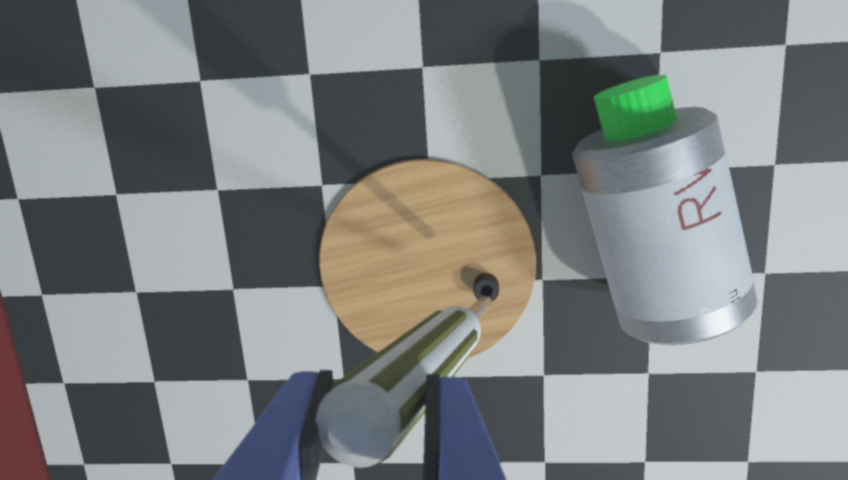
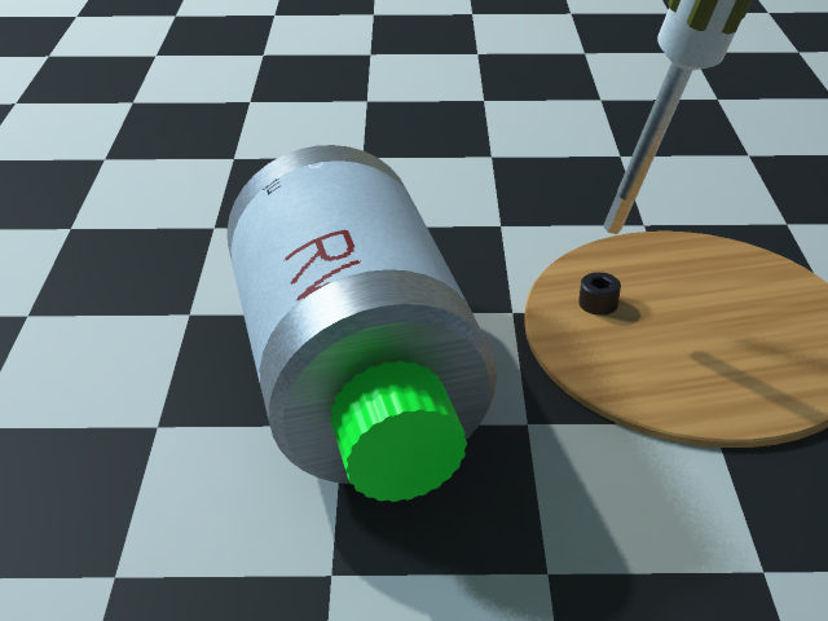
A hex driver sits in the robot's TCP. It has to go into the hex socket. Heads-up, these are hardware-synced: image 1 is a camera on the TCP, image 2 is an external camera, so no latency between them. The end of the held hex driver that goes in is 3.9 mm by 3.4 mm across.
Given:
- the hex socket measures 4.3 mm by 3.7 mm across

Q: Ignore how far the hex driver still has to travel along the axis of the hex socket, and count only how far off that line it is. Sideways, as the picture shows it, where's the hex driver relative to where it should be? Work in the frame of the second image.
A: Too far right

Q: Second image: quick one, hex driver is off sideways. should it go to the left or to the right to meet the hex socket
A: to the left

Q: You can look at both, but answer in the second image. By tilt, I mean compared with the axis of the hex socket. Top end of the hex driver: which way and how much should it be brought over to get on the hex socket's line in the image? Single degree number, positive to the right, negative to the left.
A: -11°

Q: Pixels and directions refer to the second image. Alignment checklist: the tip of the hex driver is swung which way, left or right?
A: left

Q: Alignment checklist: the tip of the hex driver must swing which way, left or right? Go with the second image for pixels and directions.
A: right

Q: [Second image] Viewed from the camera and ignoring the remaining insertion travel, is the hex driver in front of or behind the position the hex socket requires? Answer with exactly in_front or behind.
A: in_front

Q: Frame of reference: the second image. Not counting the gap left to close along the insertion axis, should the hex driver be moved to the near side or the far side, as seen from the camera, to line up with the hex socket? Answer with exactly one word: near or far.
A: far

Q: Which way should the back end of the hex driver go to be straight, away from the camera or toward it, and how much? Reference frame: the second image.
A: Away from the camera, 12 degrees.

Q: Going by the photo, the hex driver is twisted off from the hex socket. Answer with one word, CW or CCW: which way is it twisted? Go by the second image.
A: CW

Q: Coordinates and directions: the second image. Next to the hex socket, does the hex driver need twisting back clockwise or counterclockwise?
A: counterclockwise

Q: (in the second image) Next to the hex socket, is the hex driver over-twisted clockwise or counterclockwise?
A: clockwise
